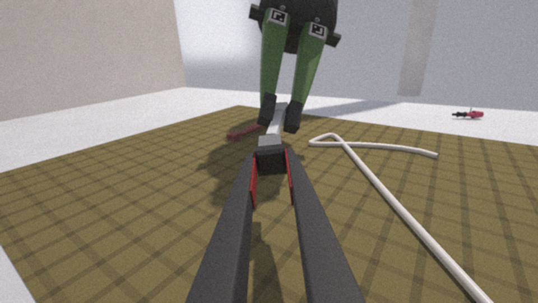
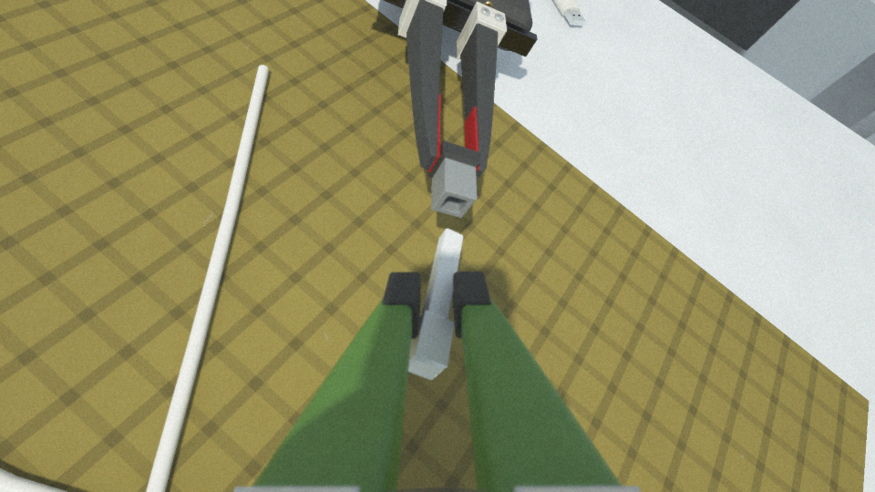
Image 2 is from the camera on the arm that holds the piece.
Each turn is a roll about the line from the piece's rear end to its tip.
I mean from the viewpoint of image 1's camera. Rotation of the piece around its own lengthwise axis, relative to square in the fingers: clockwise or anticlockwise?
anticlockwise
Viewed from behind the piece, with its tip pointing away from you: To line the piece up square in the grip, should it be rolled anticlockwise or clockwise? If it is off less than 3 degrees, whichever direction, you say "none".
anticlockwise
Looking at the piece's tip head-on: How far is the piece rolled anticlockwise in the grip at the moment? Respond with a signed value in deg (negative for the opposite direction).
+25
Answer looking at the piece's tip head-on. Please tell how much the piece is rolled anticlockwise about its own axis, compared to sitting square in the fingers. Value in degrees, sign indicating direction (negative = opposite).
+25
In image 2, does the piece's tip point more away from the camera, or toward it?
away
